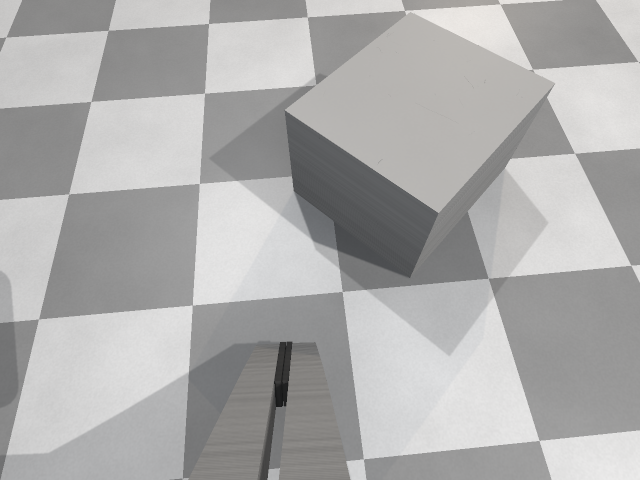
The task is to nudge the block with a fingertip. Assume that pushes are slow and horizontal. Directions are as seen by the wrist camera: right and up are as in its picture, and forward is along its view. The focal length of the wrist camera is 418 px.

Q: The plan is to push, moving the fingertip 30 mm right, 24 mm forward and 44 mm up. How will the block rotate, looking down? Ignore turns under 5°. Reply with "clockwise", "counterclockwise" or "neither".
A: neither
